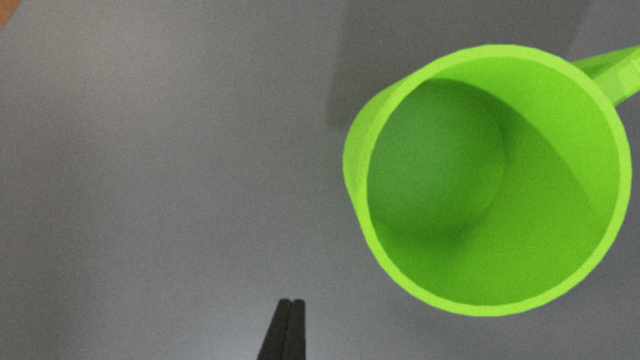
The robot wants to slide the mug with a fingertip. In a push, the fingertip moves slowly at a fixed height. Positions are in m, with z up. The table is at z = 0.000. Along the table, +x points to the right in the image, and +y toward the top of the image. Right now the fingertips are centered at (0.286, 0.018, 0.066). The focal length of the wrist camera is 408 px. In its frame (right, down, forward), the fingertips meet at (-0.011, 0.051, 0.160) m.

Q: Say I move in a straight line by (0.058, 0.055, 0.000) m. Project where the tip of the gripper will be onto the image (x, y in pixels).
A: (446, 171)

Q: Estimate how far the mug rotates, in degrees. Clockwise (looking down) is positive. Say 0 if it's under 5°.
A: 11

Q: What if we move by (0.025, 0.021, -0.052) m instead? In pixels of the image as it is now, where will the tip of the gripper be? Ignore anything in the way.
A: (347, 225)

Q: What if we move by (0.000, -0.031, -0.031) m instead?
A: (297, 342)

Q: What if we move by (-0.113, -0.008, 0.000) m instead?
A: (6, 328)

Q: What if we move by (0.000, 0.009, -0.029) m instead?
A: (296, 262)

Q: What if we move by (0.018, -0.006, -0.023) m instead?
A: (335, 300)

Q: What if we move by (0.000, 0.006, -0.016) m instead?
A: (294, 280)

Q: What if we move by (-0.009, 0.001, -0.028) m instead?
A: (276, 280)

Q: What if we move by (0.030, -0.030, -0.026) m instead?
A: (360, 347)
